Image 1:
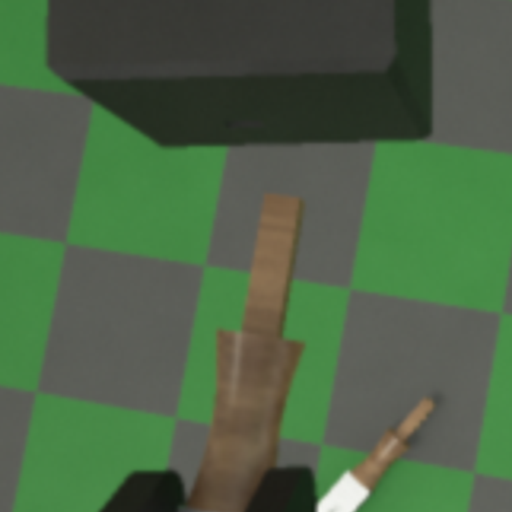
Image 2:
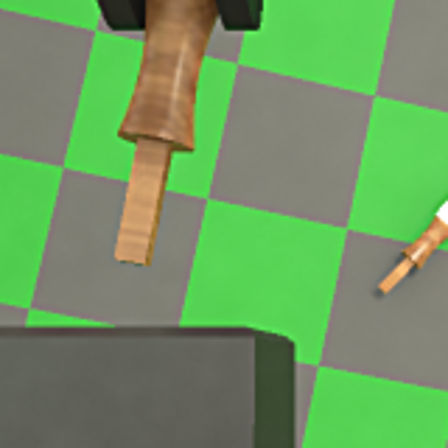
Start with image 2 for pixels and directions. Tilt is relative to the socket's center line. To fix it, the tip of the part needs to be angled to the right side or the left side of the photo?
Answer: It needs to be angled to the right side.

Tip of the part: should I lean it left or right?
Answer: Right.

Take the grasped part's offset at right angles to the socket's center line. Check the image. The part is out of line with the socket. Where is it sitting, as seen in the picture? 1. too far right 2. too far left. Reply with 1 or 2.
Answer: 2

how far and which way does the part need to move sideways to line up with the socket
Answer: 4.9 mm right
